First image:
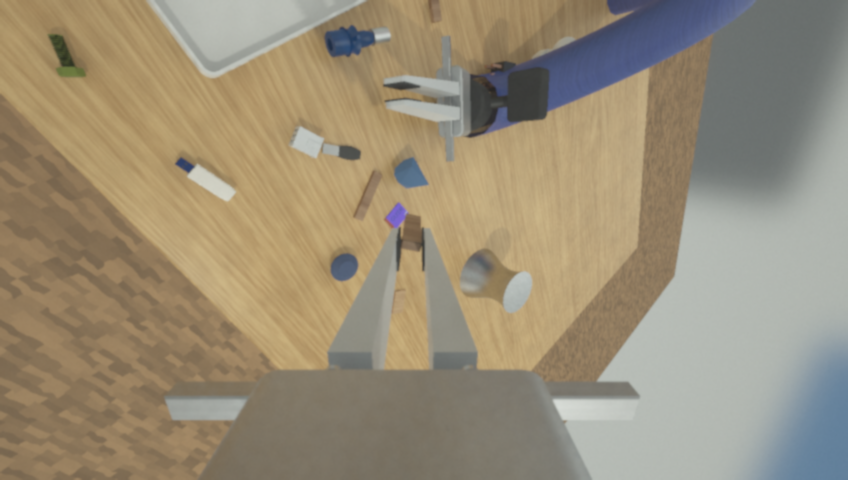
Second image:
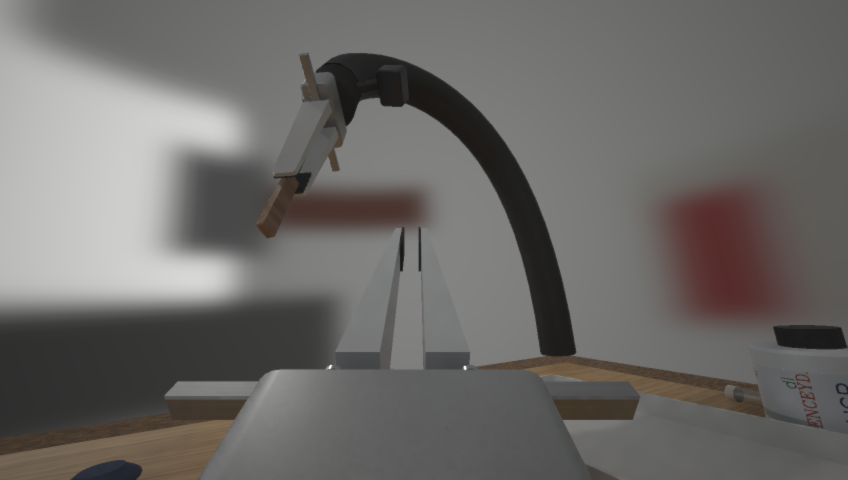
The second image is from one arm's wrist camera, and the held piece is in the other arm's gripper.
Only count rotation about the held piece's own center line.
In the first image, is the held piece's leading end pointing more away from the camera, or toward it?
away
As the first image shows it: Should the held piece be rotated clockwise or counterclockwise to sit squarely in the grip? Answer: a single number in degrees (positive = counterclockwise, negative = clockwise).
12
